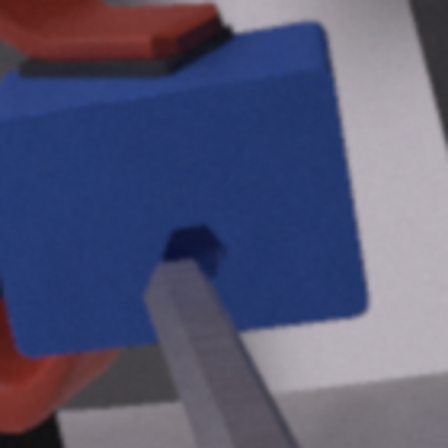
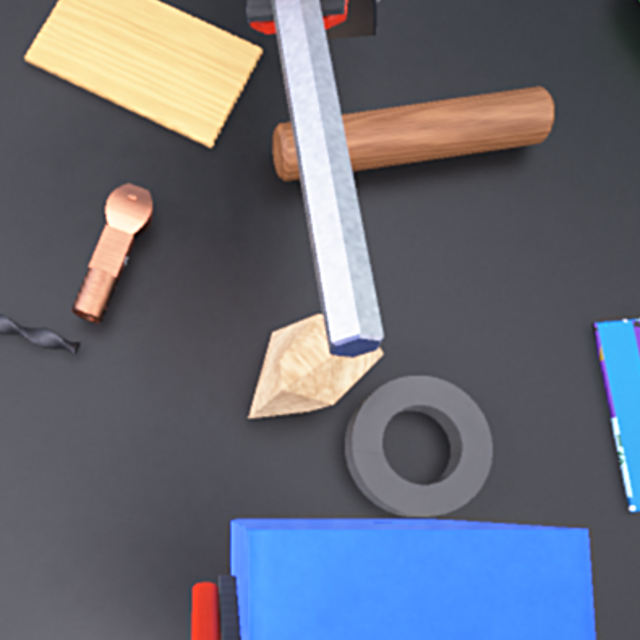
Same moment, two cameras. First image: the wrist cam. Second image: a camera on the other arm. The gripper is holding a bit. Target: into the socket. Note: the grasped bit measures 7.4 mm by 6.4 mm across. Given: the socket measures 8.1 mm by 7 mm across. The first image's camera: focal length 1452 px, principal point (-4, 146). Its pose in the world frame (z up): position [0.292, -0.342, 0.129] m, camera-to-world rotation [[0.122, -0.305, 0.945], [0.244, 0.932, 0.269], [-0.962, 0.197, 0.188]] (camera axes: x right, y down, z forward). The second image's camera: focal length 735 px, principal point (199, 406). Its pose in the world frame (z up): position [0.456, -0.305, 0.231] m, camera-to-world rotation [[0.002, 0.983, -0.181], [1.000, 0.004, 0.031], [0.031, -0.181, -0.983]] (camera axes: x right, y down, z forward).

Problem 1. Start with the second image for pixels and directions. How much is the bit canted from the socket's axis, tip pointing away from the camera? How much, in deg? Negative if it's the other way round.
-10
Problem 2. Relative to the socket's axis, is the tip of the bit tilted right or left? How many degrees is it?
right, 8°
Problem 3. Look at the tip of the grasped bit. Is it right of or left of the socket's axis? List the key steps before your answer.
Tip at (356, 348), socket at (401, 522)
Gap along the axis ≈ 21.7 mm
Pushed straight in, it lands at (361, 522)
Its miss has a component of 40.2 px left
Scale that way ≈ 8.46 px/mm
Offset = 40.2 / 8.46 = 4.8 mm
Answer: left
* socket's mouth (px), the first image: (194, 253)
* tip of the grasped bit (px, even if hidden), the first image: (178, 290)
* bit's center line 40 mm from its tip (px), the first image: (244, 439)
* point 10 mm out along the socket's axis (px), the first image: (190, 287)
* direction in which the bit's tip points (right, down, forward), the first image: [0.00, -0.19, 0.98]
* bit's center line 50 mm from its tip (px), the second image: (301, 38)
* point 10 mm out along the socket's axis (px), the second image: (398, 440)
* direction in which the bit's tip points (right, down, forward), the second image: [0.09, 0.94, -0.33]
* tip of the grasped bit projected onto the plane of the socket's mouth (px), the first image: (188, 215)
